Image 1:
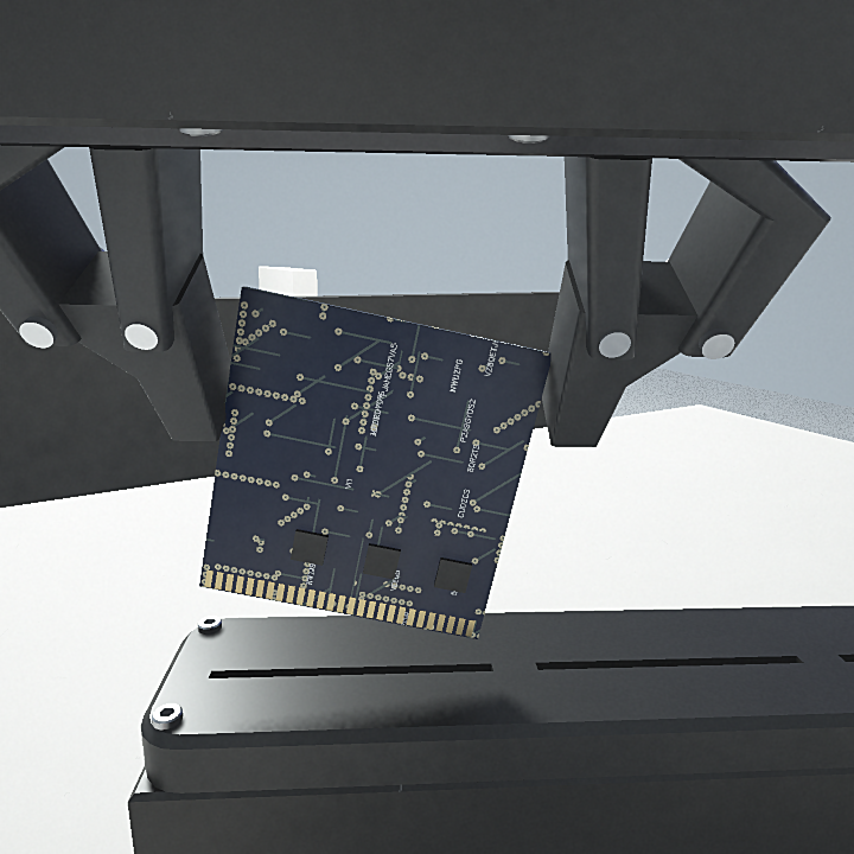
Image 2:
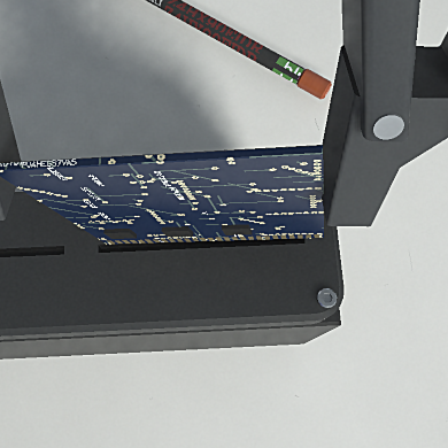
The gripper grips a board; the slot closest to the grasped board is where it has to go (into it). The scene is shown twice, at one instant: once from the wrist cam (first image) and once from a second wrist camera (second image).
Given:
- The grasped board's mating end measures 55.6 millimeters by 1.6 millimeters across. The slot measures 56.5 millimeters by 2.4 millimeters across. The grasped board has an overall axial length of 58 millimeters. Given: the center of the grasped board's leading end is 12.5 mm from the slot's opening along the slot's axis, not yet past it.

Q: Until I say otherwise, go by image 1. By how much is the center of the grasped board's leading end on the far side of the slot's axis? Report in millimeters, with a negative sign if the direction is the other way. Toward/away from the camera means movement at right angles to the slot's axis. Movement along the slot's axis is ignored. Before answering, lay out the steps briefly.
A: Image 1: bottom at (340, 611), slot at (353, 670)
Image 2: bottom at (211, 238), slot at (201, 243)
Let g be the gap along the axis, d the offset away from image 1's camera, and s the offset to the right in image 1
s ≈ -2.3 mm
In image 1 it looks 11.1 mm out along the axis: 0.81 g + 0.59 d + 0.01 s = 11.1
In image 2 it looks 1.5 mm out along the axis: 0.24 g - 0.96 d - 0.12 s = 1.5
Solving: g = 12.4 mm, d = 1.8 mm
=> 1.8
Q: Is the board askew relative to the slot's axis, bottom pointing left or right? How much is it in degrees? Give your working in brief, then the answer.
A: Bottom at (340, 611)
50 mm back along its center line: (390, 366)
If it were straight, that would be at (335, 361)
The difference has a component of 54.7 px right
At about 5.63 px/mm, that's 54.7 / 5.63 = 9.7 mm
Its top leans asin(9.7 / 50) = 11° that way, so its bottom points left
=> 11° left
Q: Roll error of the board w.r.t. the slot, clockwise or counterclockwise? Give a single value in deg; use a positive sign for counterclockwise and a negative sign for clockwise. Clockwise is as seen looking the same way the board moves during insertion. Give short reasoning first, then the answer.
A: Across its bottom, its midline runs from (204, 586) to (473, 636)
Matched to the slot, that would run from (201, 590) to (472, 632)
So it's rolled about 4° clockwise
=> -4
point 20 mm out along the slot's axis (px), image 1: (352, 581)
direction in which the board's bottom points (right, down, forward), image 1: [-0.21, 0.95, 0.24]
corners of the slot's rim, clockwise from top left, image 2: (98, 244), (304, 234), (305, 243), (98, 252)
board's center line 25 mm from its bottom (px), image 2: (191, 212)
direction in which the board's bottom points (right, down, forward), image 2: [0.18, 0.27, 0.95]
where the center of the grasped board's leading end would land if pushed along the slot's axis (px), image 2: (210, 249)
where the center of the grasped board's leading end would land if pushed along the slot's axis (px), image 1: (341, 666)
